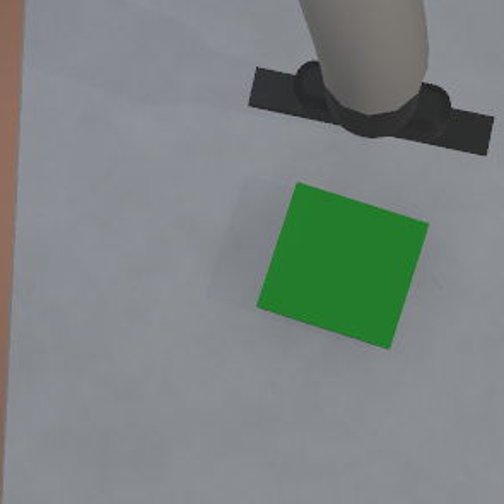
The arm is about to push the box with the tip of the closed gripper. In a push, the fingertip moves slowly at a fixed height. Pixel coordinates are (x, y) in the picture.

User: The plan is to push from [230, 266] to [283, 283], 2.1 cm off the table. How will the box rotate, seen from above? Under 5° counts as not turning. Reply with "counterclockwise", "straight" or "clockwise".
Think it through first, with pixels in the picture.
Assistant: In the picture, it goes mostly right.
The center of mass is at [343, 267].
The push's line passes below the center of mass.
Pushing right, below the center of mass, turns it counterclockwise.
Answer: counterclockwise
